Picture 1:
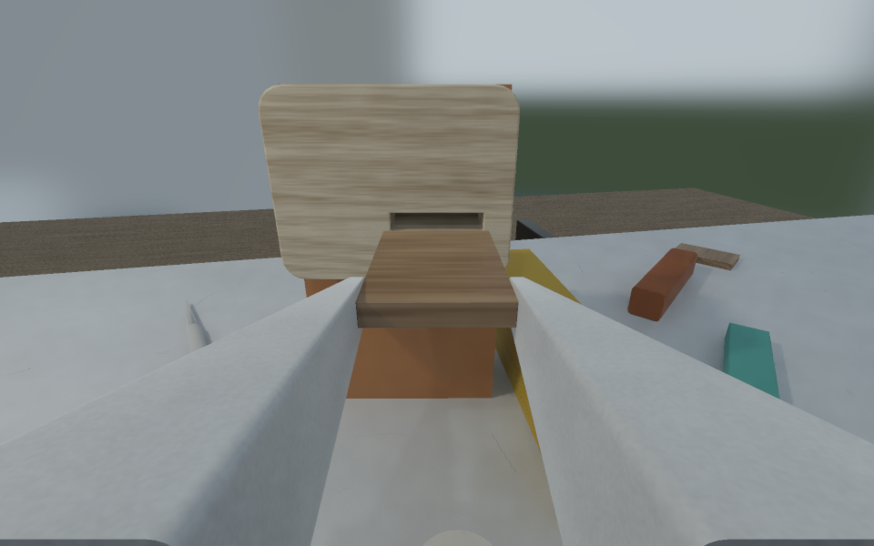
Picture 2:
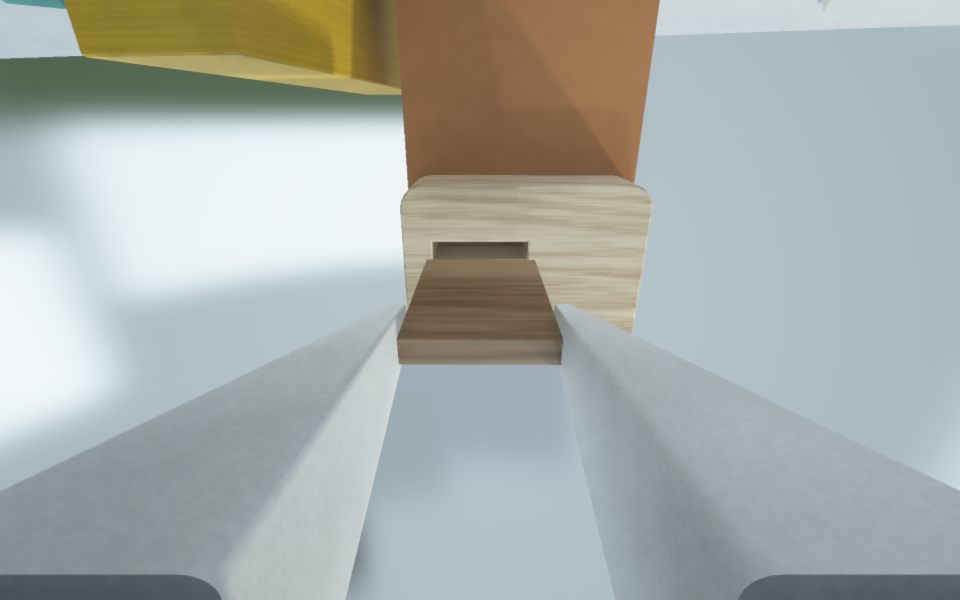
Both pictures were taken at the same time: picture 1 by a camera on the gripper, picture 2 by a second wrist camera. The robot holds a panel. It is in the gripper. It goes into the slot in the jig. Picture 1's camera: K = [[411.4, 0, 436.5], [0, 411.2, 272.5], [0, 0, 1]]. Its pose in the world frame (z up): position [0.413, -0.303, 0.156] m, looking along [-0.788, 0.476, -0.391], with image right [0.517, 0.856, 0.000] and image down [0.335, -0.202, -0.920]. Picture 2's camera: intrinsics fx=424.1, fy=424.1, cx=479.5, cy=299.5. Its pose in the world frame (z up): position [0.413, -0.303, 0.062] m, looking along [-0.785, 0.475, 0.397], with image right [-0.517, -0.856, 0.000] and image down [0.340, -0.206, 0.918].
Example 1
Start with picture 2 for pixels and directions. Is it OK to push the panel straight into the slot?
Yes. It's lined up and straight, so push it straight in.
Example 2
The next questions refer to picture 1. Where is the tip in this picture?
(436, 239)
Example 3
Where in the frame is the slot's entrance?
(436, 222)
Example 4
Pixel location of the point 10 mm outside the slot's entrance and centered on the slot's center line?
(436, 229)
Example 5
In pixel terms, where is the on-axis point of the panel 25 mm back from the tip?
(436, 265)
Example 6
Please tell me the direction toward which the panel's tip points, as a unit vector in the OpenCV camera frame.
[-0.01, -0.39, 0.92]
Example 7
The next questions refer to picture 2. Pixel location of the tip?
(480, 268)
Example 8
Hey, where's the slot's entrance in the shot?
(480, 250)
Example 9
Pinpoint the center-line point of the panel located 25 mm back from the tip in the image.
(480, 297)
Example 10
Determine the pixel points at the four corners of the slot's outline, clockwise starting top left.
(431, 241), (528, 241), (527, 259), (432, 259)
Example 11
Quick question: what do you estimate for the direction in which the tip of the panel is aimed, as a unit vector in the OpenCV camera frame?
[0.01, -0.40, 0.92]
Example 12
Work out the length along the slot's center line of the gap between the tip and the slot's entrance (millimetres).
21.8
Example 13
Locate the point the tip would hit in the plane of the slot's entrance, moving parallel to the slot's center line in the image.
(480, 250)
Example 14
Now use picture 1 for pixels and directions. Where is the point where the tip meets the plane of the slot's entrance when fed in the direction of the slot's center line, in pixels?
(436, 222)
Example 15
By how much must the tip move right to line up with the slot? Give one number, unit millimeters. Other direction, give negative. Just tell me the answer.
+0.2
